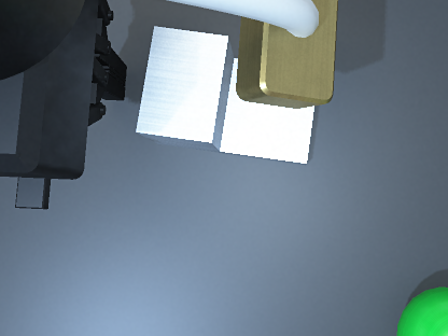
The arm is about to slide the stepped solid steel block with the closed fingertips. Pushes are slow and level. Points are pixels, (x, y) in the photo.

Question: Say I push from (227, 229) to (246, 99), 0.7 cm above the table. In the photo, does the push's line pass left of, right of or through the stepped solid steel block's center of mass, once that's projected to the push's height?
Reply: Right of it

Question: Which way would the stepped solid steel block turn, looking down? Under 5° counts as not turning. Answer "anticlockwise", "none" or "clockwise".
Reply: anticlockwise
